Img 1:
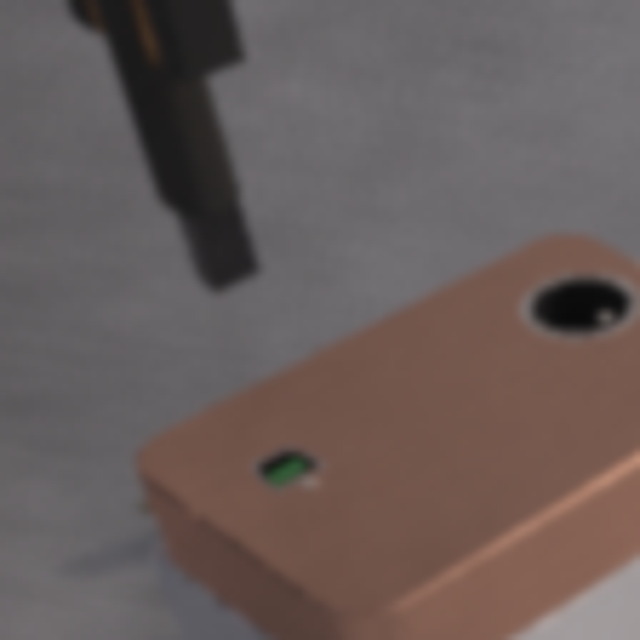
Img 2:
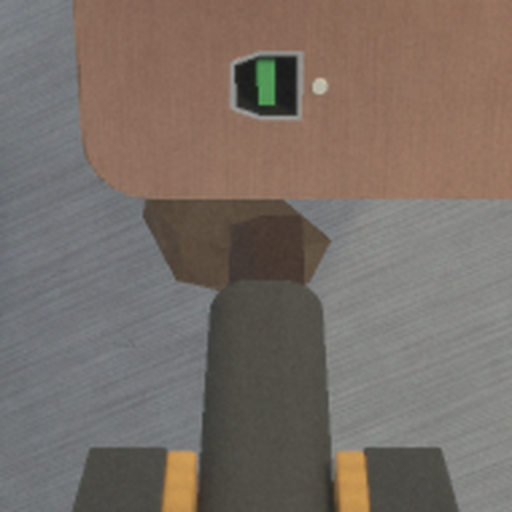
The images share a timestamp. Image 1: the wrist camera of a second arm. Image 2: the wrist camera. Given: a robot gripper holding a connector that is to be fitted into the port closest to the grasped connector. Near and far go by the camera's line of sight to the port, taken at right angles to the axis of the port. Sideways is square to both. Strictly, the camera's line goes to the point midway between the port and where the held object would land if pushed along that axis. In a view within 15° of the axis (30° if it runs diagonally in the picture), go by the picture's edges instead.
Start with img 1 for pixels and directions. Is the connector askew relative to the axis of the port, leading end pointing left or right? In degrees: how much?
0 degrees
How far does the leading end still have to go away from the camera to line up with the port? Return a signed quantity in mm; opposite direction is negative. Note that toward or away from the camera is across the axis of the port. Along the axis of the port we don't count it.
+0.1
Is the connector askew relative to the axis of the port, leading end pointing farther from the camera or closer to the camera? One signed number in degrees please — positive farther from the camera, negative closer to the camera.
0
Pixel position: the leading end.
(225, 275)
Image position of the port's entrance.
(285, 467)
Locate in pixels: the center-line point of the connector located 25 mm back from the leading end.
(173, 111)
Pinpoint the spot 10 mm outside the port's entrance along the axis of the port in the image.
(269, 415)
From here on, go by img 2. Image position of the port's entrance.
(266, 85)
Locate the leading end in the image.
(266, 247)
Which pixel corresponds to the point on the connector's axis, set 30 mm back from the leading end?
(265, 462)
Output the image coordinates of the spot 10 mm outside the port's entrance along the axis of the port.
(266, 125)
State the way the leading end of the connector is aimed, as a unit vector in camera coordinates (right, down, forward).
[0.00, -0.38, 0.92]
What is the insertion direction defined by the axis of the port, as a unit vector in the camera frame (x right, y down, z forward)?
[0.00, -0.38, 0.92]
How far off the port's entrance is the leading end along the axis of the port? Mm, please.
34.8 mm
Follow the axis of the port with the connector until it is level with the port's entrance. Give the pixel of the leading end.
(267, 86)
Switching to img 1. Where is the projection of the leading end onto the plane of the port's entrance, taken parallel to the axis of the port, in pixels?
(285, 467)
